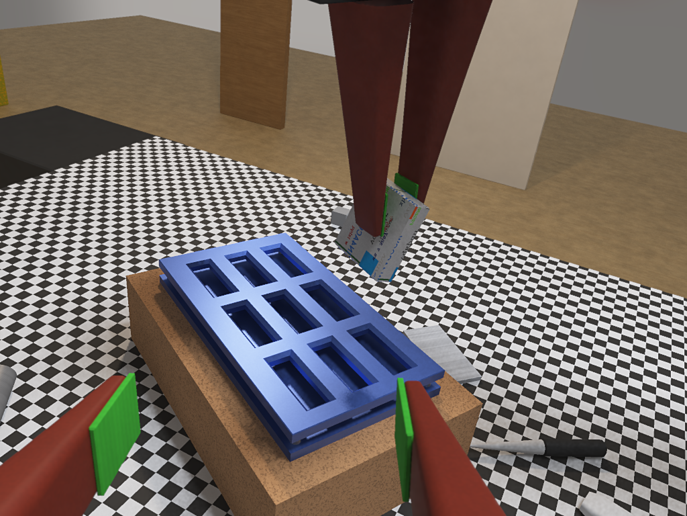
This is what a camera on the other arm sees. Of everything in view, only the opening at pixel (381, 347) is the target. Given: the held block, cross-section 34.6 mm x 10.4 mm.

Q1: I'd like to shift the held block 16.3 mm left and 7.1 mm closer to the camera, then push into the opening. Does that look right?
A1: No. That move goes the wrong way. Swing the held block's upper end 18 degrees left and 11 degrees closer to the camera, pivoting on its leading end. Roll it 2 degrees clockwise, as seen from its upper end. Move the held block 16.3 mm right and 7.1 mm closer to the camera. Then slide it straight in.
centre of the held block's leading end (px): (361, 262)
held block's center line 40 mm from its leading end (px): (398, 190)
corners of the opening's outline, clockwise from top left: (351, 331), (369, 325), (412, 364), (394, 372)
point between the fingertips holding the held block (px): (387, 224)
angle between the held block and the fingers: 24 degrees
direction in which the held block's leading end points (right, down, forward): [-0.42, 0.85, 0.33]
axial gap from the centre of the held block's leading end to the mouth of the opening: 43.7 mm
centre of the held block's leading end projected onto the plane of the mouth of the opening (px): (351, 334)
